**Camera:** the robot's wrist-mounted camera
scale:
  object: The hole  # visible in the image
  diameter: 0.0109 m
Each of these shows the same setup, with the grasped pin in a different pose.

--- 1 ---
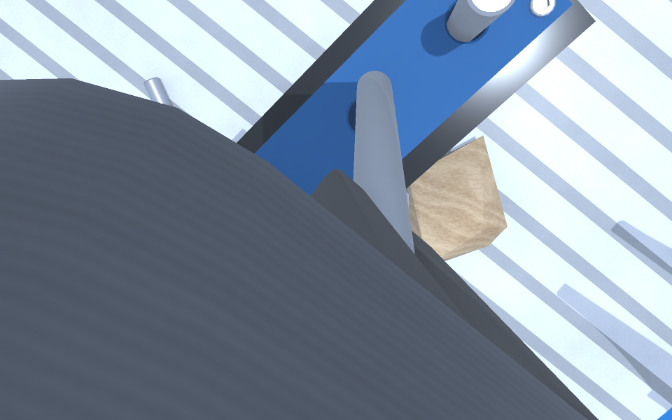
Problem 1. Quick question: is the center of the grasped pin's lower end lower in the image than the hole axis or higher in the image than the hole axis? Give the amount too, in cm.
Higher, 0.8 cm

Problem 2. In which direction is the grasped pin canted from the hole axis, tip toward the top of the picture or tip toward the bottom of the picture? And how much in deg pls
Up, 18°

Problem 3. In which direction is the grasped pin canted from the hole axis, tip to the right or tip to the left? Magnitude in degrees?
Left, 5°

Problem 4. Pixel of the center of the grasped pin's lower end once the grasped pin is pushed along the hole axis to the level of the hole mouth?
(376, 87)

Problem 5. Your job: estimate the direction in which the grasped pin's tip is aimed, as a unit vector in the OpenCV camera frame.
[0.04, -0.53, 0.85]

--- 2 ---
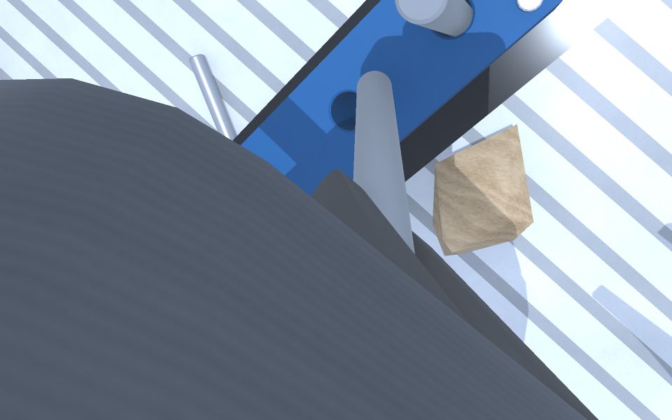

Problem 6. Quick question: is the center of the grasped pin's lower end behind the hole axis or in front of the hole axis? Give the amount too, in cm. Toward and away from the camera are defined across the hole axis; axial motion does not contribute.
In front, 1.0 cm

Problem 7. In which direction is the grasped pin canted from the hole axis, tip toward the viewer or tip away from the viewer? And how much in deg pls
Away, 11°

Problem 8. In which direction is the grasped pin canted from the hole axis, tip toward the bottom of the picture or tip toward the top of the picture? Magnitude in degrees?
Up, 19°

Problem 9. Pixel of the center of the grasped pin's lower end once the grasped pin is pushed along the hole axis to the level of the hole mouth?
(377, 86)

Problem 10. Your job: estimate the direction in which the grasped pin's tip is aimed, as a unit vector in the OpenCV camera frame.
[0.04, -0.53, 0.85]

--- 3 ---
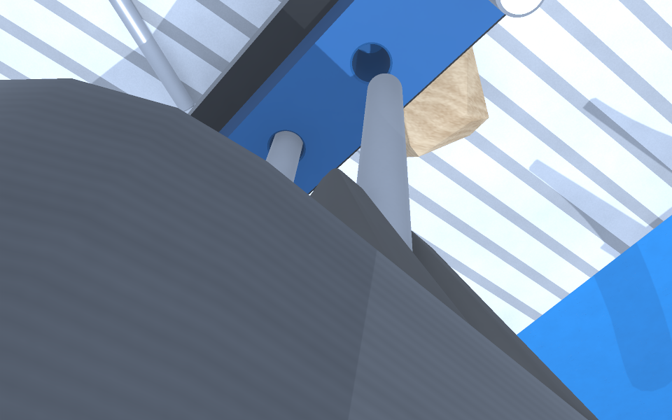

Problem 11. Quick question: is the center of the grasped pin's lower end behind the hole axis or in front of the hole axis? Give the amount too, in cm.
Behind, 0.4 cm

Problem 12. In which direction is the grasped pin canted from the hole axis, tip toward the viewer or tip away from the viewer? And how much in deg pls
Away, 1°

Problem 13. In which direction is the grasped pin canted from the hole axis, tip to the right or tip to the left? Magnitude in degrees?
Right, 2°

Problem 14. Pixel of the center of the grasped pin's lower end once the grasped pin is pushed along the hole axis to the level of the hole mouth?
(383, 77)

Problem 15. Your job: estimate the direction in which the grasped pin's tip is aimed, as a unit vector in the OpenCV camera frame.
[0.08, -0.52, 0.85]

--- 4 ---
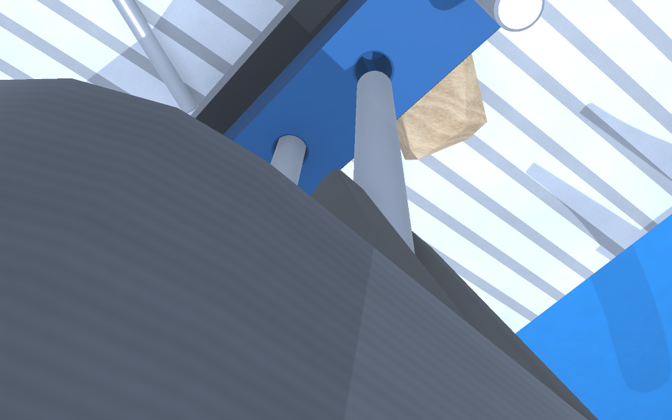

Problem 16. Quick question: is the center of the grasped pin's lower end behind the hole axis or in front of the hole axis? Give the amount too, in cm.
0.0 cm

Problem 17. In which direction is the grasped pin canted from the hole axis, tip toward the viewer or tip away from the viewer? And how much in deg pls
0°

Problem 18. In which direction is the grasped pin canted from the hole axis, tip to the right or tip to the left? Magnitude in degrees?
0°

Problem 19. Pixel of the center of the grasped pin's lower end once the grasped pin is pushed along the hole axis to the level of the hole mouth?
(373, 71)

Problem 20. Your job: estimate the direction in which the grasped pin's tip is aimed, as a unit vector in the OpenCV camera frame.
[0.04, -0.53, 0.85]

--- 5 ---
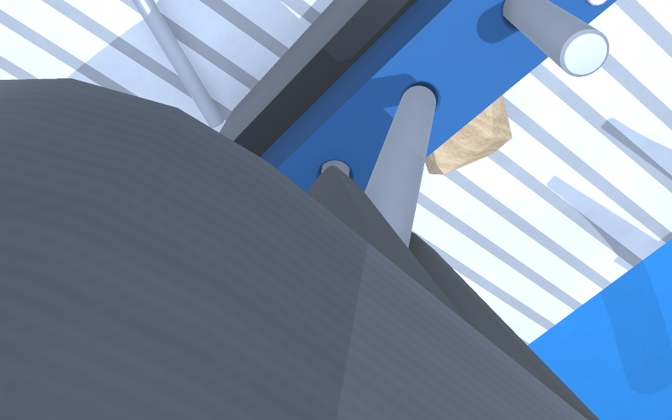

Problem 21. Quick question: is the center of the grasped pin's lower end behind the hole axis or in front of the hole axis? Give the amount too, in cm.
In front, 0.6 cm

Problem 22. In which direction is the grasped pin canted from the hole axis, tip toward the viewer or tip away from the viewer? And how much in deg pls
Away, 6°

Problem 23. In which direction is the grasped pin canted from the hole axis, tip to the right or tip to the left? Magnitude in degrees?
Right, 9°

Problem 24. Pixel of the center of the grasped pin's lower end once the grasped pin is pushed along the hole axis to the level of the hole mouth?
(413, 83)

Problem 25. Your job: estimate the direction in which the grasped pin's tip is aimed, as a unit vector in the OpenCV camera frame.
[0.22, -0.48, 0.85]

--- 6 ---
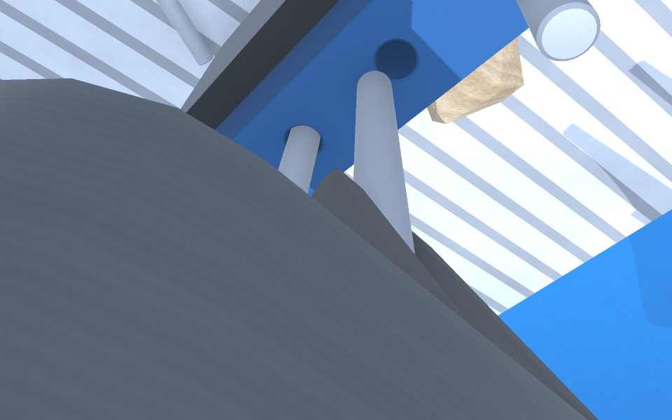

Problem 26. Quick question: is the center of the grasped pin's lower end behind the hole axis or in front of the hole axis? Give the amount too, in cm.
Behind, 0.7 cm

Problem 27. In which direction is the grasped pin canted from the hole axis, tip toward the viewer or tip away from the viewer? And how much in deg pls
Away, 9°

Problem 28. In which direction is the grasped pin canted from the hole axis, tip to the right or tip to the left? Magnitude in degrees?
Left, 3°

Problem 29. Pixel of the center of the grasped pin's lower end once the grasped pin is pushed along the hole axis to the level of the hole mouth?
(374, 85)

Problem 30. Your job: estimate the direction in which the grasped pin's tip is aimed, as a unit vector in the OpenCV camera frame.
[0.04, -0.53, 0.85]

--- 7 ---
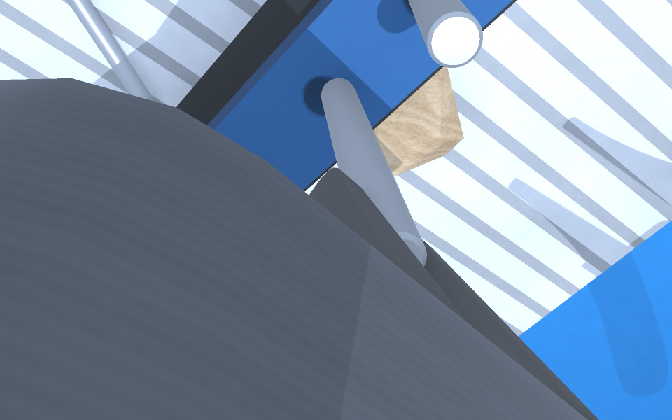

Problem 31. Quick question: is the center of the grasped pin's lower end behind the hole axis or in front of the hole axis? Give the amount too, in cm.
In front, 0.2 cm

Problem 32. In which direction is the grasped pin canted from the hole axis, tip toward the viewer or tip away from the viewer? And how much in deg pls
Away, 3°

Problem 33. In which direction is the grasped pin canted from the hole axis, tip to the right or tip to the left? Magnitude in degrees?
Left, 8°

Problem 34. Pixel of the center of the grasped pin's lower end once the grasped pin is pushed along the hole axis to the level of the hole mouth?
(338, 93)

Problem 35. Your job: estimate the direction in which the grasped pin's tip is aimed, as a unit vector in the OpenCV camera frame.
[-0.10, -0.50, 0.86]

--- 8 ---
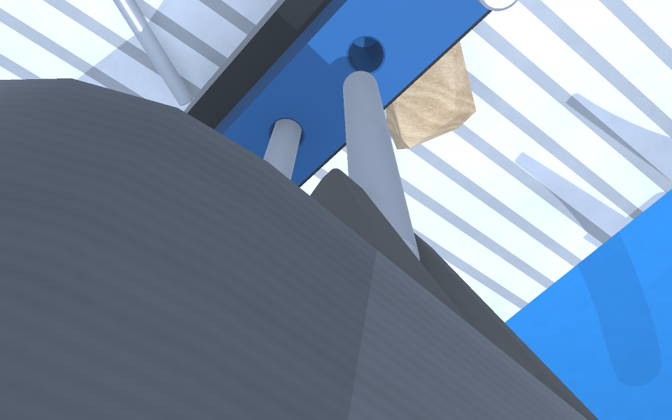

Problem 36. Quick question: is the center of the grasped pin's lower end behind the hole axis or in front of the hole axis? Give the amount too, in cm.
Behind, 0.2 cm

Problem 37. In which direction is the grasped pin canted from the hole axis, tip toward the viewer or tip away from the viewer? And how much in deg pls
0°

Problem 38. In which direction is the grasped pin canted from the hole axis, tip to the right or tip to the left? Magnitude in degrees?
Left, 2°

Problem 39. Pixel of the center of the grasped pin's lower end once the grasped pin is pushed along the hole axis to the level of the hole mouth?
(359, 62)

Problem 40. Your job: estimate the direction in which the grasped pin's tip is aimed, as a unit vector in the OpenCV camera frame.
[-0.02, -0.53, 0.85]
